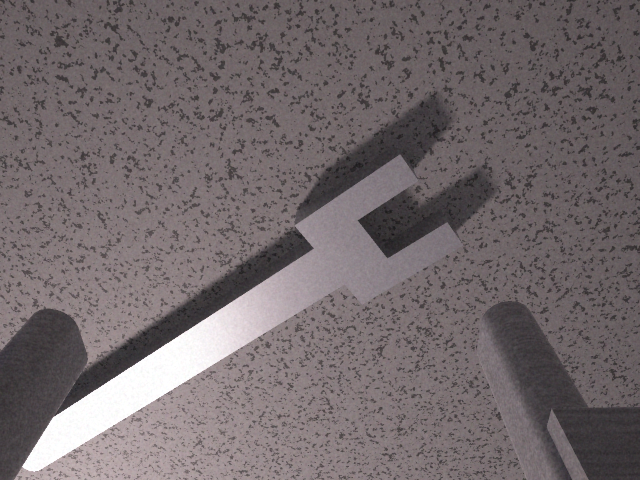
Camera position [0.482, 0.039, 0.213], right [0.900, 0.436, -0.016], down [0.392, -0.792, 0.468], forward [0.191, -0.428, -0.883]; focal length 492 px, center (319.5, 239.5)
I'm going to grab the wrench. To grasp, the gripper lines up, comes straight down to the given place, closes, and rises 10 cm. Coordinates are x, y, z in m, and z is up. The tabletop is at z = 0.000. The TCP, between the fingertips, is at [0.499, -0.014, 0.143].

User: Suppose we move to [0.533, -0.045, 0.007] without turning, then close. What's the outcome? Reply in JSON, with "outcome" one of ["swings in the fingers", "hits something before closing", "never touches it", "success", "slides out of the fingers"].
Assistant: {"outcome": "hits something before closing"}

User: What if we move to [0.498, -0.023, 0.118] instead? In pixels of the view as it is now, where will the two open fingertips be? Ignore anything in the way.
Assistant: [124, 290] and [424, 285]

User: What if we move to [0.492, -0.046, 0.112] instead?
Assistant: [83, 335] and [350, 331]

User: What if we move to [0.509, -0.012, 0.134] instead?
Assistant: [163, 314] and [516, 308]

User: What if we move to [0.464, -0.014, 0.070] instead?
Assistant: [77, 135] and [310, 129]
